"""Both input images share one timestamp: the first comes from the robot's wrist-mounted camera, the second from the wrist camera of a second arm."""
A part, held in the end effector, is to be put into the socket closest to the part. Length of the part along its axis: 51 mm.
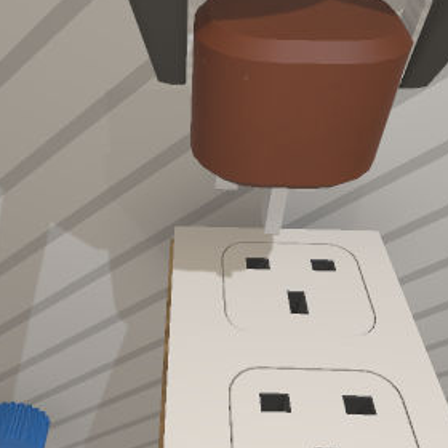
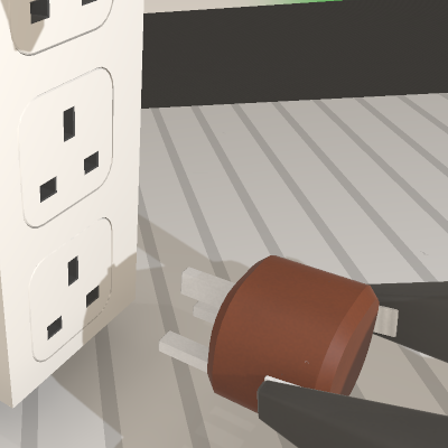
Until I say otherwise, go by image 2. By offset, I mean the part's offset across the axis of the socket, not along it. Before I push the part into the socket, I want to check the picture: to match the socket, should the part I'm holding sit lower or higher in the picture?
lower
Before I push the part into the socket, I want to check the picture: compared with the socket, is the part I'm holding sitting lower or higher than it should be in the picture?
higher
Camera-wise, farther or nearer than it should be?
Farther
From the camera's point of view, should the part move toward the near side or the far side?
Toward the near side.
